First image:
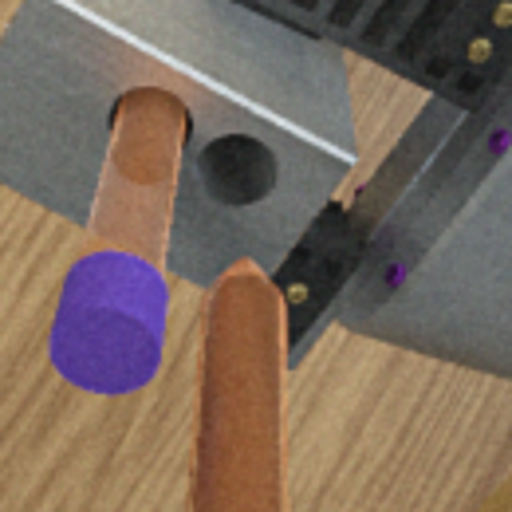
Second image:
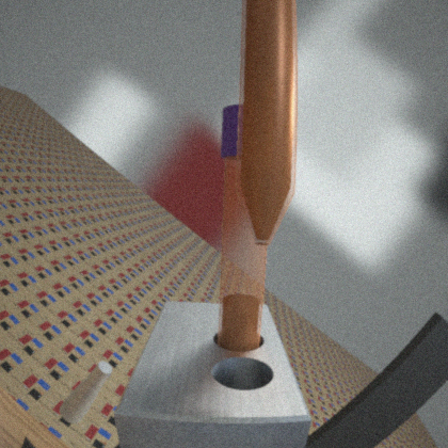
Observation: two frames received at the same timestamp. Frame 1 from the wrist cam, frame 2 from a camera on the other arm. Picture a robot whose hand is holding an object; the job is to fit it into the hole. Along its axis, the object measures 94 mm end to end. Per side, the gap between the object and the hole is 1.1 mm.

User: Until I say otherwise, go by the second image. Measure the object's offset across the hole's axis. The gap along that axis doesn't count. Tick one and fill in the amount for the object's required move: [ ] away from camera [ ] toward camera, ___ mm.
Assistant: Away from camera, 1 mm
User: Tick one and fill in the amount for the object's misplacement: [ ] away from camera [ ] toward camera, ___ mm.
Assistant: Toward camera, 1 mm
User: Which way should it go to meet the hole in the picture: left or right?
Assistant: Left
